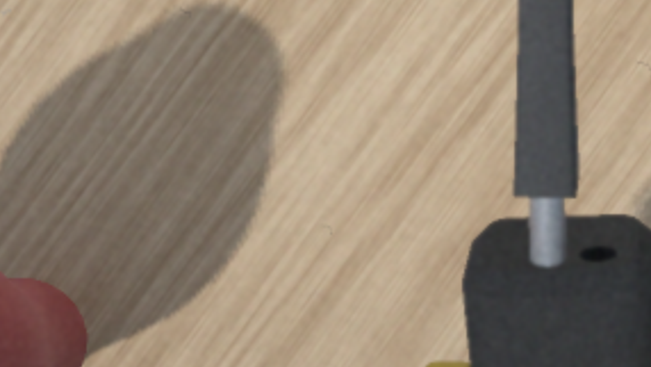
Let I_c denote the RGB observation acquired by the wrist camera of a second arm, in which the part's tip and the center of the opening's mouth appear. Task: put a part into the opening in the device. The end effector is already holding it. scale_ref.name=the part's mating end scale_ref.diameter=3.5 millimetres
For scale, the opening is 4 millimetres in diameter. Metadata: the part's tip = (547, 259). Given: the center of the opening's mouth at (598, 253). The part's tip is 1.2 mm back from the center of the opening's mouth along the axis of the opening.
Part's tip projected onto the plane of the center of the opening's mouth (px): (548, 270)
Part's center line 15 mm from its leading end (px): (546, 119)
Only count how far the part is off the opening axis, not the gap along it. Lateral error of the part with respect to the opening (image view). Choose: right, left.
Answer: Left
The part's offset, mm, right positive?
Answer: -5.2 mm
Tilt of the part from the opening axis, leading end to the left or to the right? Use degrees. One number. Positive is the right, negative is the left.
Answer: -4
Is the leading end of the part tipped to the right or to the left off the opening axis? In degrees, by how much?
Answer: 4 deg left
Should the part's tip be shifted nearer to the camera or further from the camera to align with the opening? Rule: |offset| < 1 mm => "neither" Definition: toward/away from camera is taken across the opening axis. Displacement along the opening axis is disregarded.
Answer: Further
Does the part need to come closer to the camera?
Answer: No.
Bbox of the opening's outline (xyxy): [579, 246, 617, 261]
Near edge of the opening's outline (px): (599, 261)
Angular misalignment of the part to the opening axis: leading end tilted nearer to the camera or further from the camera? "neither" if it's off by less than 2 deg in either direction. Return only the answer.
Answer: neither
